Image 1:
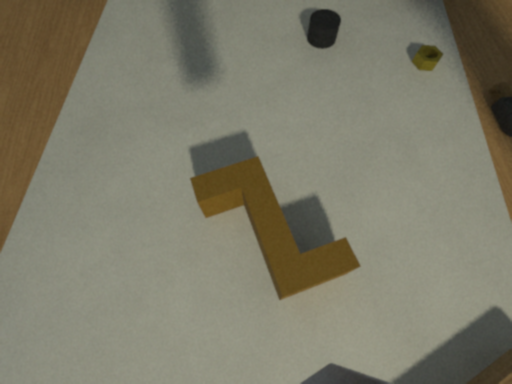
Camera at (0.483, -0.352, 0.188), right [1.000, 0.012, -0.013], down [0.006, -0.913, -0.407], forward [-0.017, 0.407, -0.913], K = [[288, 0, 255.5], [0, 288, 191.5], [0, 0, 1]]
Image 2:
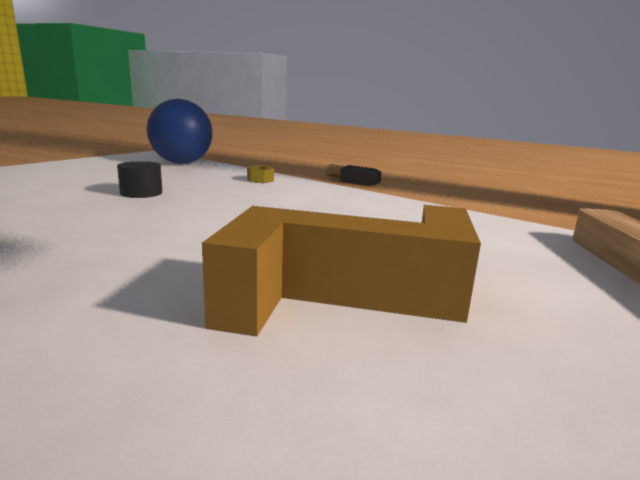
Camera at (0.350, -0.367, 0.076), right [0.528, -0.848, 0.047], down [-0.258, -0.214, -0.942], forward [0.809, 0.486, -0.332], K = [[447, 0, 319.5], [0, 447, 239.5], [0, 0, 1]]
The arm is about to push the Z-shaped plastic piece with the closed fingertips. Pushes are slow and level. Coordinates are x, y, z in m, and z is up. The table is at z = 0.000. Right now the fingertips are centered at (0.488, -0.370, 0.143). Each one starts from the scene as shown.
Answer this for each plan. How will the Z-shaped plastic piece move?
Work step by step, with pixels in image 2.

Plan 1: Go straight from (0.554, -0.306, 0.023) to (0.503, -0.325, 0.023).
Center of mass: (353, 260)
Path: (433, 206) to (438, 243)
Looking along the push, its line passes 0.030 m left of the center of mass.
Pushing on the left turns it clockwise.
Answer: It slides, and turns clockwise by about 30° (seen from above).

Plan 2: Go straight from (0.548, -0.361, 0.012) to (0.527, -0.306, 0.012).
Center of mass: (353, 260)
Path: (554, 258) to (409, 243)
Looking along the push, its line passes 0.034 m right of the center of mass.
Pushing on the right turns it counterclockwise.
Answer: It slides, and turns counterclockwise by about 20° (seen from above).

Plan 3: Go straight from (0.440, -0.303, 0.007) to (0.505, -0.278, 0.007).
Center of mass: (353, 260)
Path: (284, 338) to (327, 253)
Looking along the push, its line passes 0.013 m left of the center of mass.
Pushing on the left turns it clockwise.
Answer: It slides, and turns clockwise by about 40° (seen from above).
